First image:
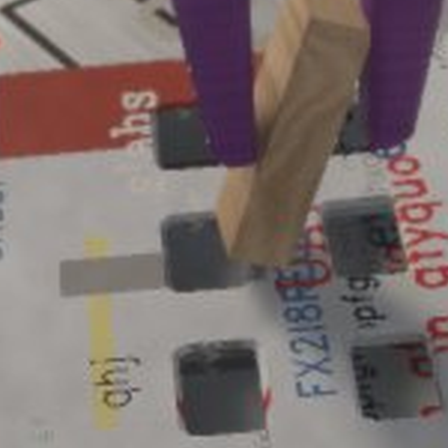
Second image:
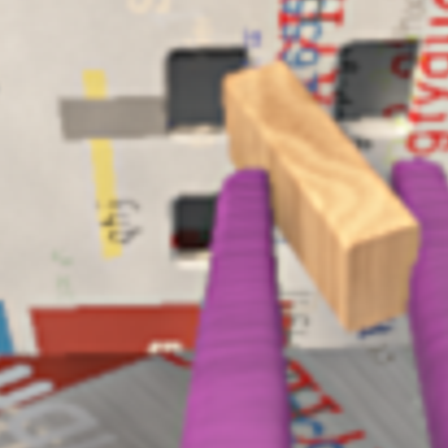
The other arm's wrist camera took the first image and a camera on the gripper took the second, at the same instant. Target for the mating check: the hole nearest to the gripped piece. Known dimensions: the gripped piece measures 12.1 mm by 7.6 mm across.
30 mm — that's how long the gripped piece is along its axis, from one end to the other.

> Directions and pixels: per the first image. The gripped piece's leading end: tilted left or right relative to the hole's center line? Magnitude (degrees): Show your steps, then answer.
Leading end at [251, 237]
30 mm back along its center line: [333, 2]
If it were straight, that would be at [242, 13]
The difference has a component of 92.8 px right
At about 9.4 px/mm, that's 92.8 / 9.4 = 9.9 mm
Its tail end leans asin(9.9 / 30) = 19° that way, so its leading end points left
So: Left, 19°
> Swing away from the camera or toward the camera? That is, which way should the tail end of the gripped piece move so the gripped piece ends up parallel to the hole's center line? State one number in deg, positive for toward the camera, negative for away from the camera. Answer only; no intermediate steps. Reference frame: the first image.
9
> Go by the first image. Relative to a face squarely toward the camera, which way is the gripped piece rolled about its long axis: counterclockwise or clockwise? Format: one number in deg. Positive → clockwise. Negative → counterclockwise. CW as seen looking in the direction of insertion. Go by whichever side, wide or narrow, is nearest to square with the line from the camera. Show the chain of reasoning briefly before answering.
Across its leading end, its midline runs from [221, 231] to [281, 242]
Square to the camera, that would run from [221, 226] to [281, 247]
So it's rolled about 19° counterclockwise
So: -19
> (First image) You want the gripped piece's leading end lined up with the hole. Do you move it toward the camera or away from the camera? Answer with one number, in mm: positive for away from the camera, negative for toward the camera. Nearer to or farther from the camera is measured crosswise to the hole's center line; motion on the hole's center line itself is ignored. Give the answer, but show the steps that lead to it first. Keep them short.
The first image: leading end at [251, 237], hole at [205, 250]
The second image: leading end at [256, 112], hole at [208, 96]
Let g be the gap along the axis, d the offset away from the first image's camera, and s the offset to the right in the first image
s ≈ 5.5 mm
In the first image it looks 1.1 mm out along the axis: 0.78 g + 0.63 d - 0.01 s = 1.1
In the second image it looks 2.2 mm out along the axis: 0.67 g - 0.74 d + 0.07 s = 2.2
Solving: g = 2.0 mm, d = -0.6 mm
So: 0.6
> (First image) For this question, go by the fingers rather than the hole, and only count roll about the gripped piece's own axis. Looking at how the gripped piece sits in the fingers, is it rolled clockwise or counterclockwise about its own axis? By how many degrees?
Counterclockwise, 1°
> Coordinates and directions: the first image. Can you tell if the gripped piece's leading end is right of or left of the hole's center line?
Right
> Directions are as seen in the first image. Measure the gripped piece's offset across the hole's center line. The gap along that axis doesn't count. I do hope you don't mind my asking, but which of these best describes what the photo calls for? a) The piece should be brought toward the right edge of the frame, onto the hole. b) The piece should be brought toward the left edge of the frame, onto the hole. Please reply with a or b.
b
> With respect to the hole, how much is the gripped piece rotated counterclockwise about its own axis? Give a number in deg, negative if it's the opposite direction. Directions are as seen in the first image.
3
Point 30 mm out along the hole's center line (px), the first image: [191, 30]
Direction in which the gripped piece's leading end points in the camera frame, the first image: [-0.27, 0.76, 0.59]
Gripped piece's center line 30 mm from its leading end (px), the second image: [380, 278]
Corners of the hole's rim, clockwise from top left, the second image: [168, 52], [248, 48], [245, 137], [171, 139]
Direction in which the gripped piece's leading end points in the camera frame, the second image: [-0.31, -0.63, 0.71]
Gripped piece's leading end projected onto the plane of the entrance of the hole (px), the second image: [255, 100]
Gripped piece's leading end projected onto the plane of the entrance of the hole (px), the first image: [251, 250]
